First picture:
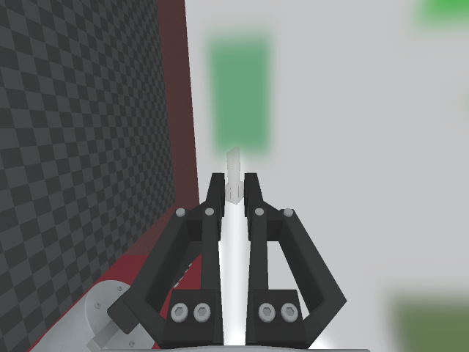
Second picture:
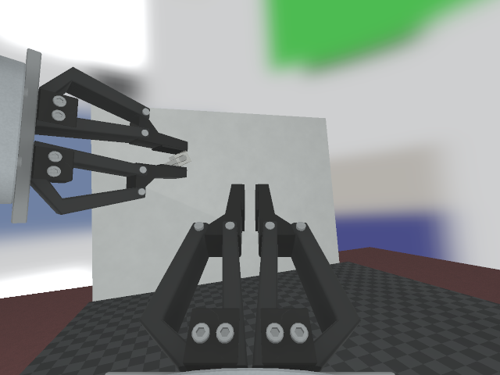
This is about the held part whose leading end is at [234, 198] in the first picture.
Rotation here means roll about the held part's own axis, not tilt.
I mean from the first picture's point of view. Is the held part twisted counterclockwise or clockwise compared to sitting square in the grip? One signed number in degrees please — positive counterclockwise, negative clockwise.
-30
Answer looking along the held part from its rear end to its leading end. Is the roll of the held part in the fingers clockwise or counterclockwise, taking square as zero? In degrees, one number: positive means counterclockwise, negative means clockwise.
-30
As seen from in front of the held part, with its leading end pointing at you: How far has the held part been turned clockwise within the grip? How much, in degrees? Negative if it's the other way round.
-30
